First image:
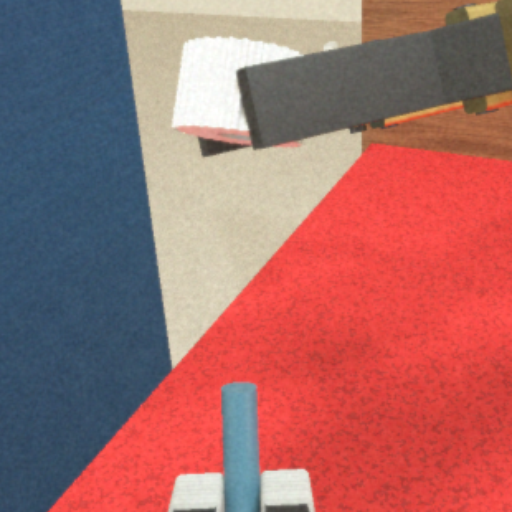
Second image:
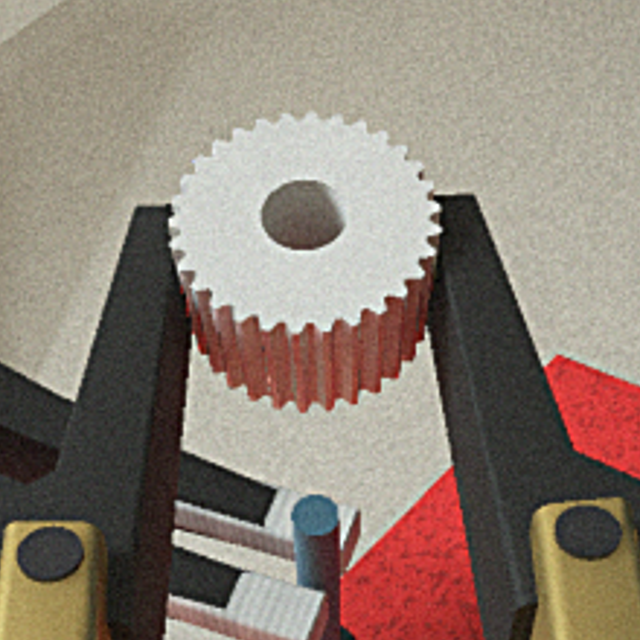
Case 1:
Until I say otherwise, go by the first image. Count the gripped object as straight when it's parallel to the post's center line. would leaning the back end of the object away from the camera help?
no

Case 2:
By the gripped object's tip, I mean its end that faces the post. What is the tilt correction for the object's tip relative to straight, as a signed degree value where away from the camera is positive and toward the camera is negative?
+3°

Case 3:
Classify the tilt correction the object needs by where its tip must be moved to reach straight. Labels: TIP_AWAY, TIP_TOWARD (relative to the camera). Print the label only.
TIP_AWAY

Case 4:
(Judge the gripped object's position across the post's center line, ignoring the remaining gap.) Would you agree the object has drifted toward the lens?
No

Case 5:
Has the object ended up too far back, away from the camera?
Yes

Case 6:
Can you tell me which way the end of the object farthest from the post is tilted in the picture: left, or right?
Right

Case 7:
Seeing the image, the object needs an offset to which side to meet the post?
The left

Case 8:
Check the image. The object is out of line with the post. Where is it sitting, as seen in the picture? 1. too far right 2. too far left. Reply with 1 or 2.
1

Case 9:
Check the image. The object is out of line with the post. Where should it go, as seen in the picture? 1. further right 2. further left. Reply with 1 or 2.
2
